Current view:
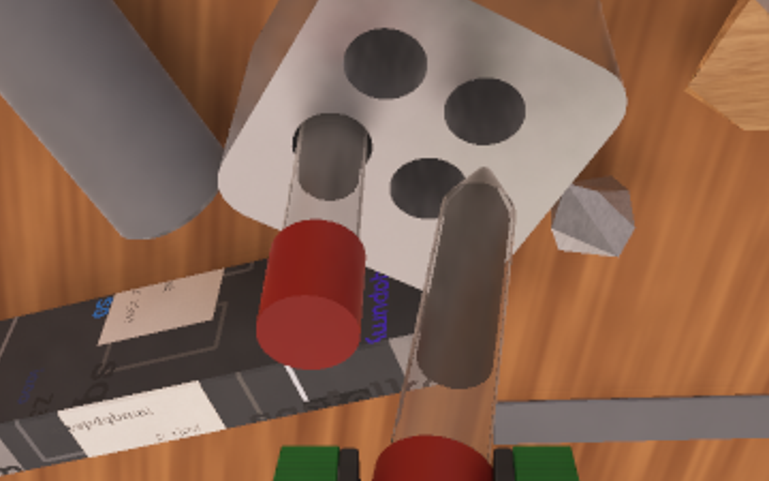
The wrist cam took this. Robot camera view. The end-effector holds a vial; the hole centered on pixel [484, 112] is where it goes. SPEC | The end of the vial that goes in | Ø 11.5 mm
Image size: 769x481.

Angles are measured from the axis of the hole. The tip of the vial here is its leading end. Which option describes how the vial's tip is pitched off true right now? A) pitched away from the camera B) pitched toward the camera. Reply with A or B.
A
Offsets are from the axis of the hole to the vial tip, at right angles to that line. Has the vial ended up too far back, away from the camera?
Yes
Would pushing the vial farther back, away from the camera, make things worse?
Yes
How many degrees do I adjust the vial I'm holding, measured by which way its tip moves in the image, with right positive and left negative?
-8°
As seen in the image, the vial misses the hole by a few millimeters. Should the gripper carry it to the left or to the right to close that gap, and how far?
To the right, 0.8 mm
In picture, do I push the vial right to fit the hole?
Yes
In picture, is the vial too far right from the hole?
No
